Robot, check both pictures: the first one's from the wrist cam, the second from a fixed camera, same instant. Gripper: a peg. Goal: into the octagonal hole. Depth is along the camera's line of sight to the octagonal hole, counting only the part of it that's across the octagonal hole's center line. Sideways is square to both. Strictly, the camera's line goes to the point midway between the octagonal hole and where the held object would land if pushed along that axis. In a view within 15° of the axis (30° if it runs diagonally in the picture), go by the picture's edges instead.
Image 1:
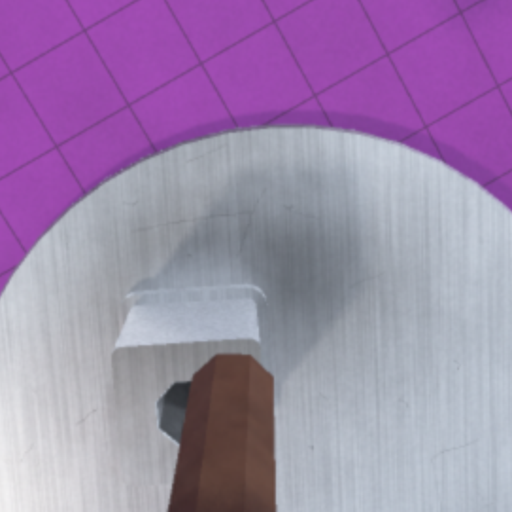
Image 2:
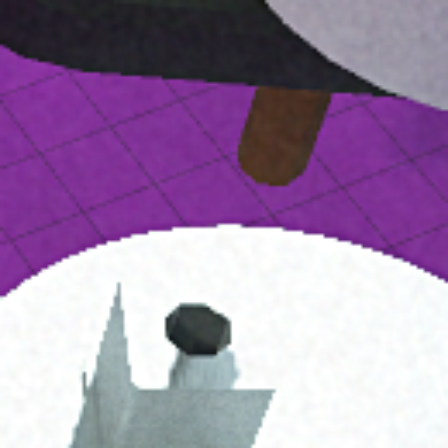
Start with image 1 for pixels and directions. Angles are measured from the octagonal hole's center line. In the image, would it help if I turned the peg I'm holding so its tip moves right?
No
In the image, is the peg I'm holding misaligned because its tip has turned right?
Yes
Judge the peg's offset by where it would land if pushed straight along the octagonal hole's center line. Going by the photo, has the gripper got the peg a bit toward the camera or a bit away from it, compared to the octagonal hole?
A bit toward the camera, 14.8 mm.
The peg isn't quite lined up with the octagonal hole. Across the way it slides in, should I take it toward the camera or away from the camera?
away
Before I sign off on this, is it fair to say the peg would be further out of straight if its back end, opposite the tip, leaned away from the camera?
Yes
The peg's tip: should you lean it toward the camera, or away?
away
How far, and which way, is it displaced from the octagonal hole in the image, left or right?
5.8 mm right
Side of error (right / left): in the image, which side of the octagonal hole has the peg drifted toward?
Right
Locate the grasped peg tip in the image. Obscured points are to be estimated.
(233, 389)
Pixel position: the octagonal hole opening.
(190, 413)
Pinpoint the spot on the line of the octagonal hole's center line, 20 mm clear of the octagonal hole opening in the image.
(183, 471)
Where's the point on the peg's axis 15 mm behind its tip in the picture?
(228, 450)
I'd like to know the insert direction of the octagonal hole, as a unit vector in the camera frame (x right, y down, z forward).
[-0.05, -0.16, 0.99]
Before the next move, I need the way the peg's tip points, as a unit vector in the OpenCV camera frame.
[-0.01, -0.25, 0.97]
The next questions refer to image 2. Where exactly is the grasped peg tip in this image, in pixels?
(270, 160)
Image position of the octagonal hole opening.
(198, 329)
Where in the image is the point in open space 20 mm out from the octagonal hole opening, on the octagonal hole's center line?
(223, 254)
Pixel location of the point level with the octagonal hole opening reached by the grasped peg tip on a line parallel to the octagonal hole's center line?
(234, 262)
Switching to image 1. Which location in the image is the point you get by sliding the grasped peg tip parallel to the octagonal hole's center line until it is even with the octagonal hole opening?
(232, 326)
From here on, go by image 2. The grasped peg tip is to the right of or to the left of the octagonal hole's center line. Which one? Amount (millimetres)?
2.1 mm right
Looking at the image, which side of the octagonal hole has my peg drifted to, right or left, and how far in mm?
Right, 2.1 mm
